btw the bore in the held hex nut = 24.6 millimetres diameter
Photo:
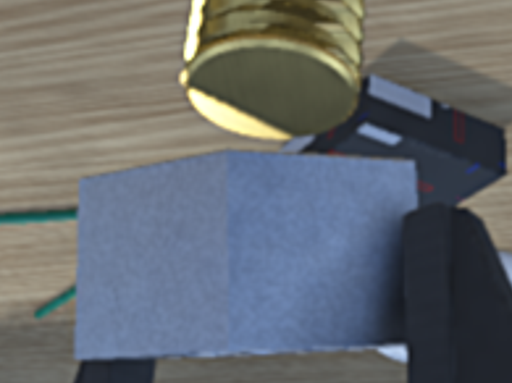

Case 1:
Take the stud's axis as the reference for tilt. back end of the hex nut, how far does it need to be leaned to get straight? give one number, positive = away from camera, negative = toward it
-18°
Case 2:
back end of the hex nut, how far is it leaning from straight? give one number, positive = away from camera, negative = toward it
+18°
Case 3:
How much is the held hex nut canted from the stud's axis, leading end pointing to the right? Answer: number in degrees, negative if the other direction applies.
-7
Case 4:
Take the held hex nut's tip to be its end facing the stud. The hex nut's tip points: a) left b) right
a
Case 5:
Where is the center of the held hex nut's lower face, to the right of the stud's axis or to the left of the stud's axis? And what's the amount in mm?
0 mm
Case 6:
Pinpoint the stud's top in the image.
(271, 95)
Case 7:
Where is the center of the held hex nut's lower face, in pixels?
(261, 185)
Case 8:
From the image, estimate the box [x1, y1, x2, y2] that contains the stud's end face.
[188, 46, 353, 138]
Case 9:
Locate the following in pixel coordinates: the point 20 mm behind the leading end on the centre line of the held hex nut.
(264, 349)
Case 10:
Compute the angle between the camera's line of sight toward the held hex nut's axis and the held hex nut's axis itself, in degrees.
80°
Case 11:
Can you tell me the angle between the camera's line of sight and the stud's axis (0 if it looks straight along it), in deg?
57°
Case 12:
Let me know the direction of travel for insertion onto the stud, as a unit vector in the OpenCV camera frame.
[0.04, -0.85, 0.52]
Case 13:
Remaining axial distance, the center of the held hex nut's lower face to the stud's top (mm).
13 mm
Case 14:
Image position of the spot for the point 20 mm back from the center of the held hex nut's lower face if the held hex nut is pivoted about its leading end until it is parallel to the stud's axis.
(244, 339)
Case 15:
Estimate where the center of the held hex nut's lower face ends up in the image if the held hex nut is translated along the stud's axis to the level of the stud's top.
(270, 95)
